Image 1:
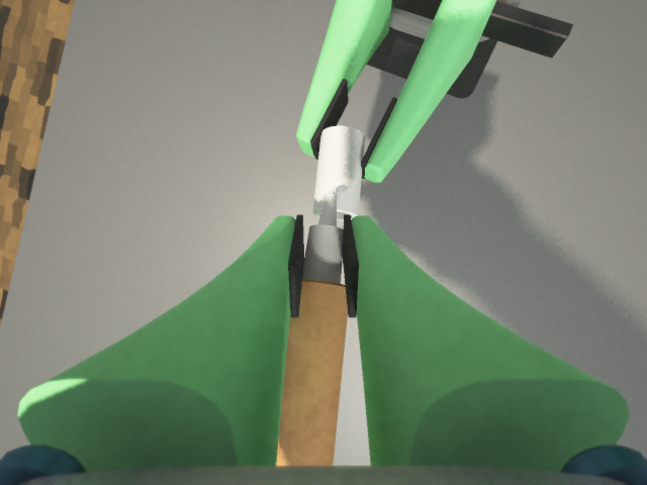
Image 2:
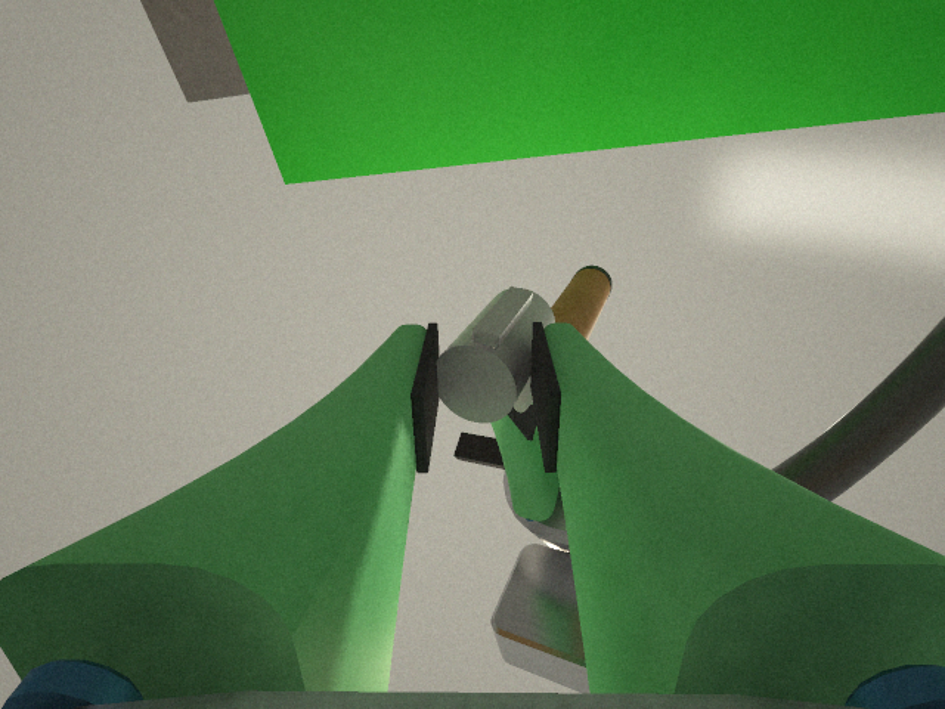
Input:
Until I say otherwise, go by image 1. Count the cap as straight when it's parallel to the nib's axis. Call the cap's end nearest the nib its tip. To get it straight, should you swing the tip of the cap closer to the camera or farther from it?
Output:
closer
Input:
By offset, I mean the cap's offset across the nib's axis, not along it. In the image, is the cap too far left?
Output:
No
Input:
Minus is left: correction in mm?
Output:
-2 mm
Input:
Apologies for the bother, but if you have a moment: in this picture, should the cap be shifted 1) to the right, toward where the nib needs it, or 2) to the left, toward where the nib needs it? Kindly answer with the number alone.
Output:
2
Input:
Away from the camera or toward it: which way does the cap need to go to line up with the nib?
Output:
toward
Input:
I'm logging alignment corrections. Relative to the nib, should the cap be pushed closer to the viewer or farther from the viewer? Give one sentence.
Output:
It should be pushed closer to the viewer.
